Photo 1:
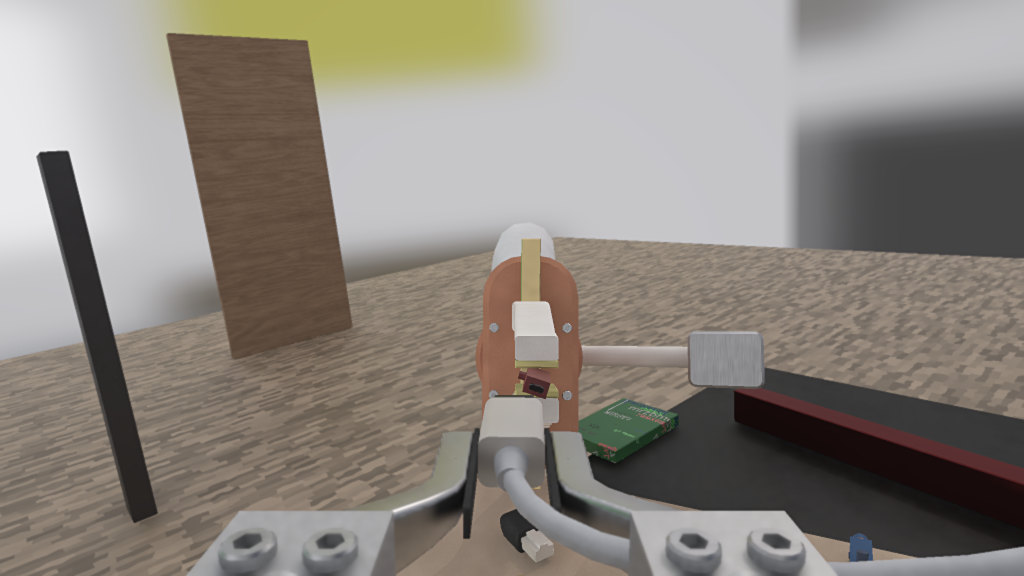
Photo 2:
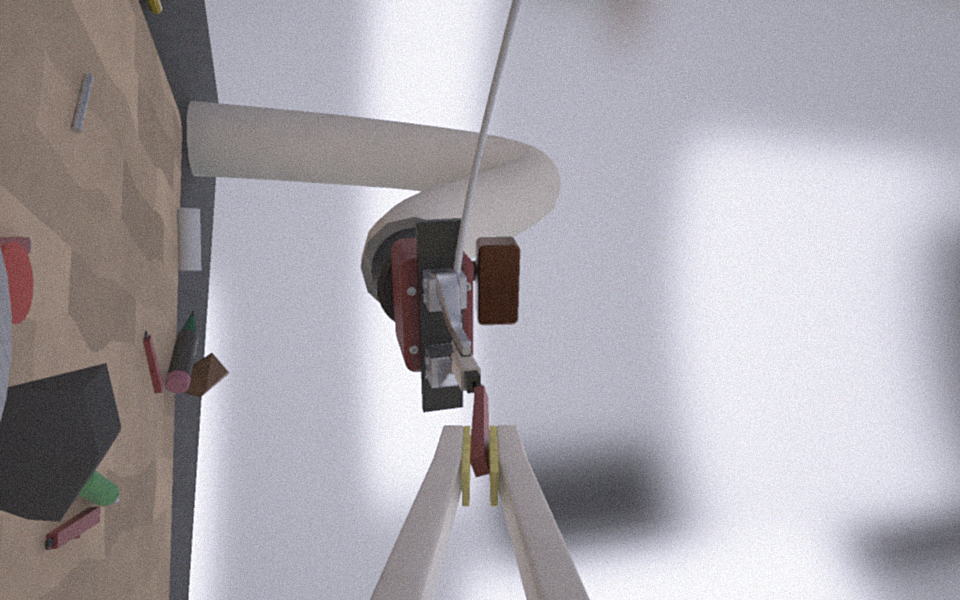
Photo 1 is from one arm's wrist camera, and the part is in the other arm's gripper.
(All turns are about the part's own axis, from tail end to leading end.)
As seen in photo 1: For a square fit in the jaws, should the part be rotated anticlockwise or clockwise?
Anticlockwise
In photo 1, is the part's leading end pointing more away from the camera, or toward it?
Toward
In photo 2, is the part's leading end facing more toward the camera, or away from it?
Away
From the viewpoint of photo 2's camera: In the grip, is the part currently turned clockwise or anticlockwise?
Anticlockwise
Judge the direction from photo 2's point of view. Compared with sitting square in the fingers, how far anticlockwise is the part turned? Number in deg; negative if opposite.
18
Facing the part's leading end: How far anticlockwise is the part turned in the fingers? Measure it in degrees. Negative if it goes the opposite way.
-18
